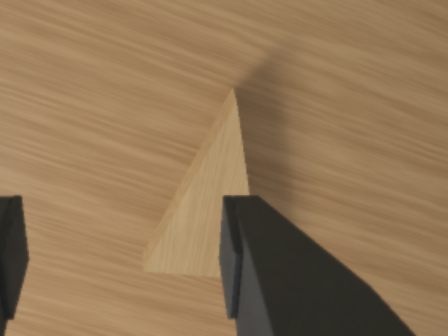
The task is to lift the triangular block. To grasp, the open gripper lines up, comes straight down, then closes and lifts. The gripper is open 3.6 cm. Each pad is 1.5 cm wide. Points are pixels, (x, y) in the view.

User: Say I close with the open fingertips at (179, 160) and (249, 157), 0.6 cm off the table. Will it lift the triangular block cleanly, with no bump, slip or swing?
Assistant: Yes.
